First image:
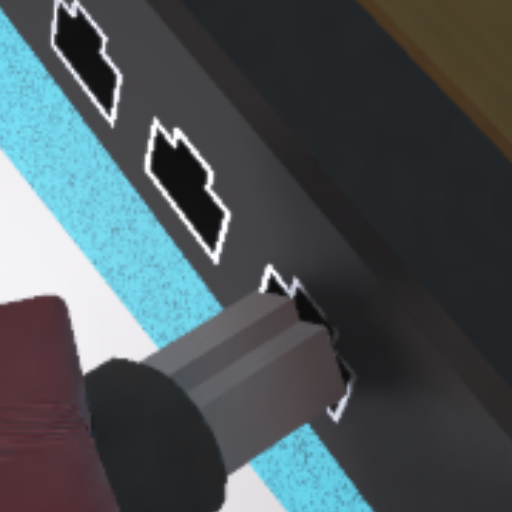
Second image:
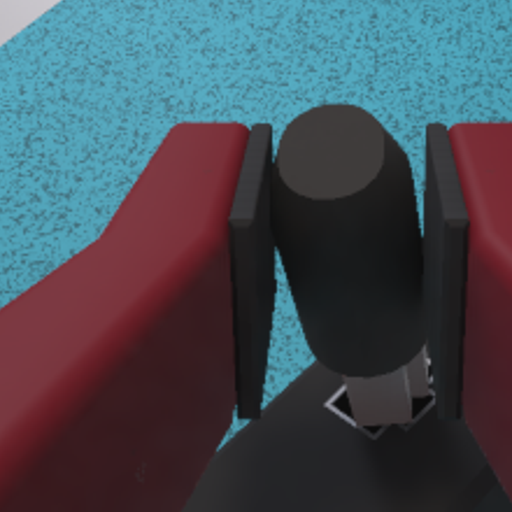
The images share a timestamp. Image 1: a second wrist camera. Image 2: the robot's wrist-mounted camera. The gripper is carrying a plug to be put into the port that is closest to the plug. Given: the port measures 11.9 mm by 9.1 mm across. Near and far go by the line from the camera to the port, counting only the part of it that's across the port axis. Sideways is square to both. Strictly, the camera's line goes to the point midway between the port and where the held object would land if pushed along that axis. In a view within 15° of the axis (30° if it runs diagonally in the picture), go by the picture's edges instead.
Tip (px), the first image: [294, 348]
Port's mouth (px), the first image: [302, 342]
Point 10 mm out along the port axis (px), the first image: [209, 388]
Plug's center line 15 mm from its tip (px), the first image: [165, 431]
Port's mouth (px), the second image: [384, 387]
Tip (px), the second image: [383, 381]
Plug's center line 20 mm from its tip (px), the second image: [362, 289]
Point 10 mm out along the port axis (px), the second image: [379, 335]
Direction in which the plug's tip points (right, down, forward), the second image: [0.13, 0.61, 0.78]
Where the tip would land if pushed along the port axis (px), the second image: [383, 386]
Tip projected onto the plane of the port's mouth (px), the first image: [302, 343]

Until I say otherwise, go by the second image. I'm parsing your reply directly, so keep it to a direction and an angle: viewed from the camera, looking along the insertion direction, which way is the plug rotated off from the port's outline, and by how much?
counterclockwise 42.1°

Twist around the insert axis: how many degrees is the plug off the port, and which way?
42.1°, counterclockwise

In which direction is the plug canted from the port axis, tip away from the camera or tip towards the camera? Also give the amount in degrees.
6.5° away

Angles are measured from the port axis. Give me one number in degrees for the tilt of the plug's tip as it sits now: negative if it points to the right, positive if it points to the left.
-3.4°

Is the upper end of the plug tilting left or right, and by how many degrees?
Left, 3.4 degrees
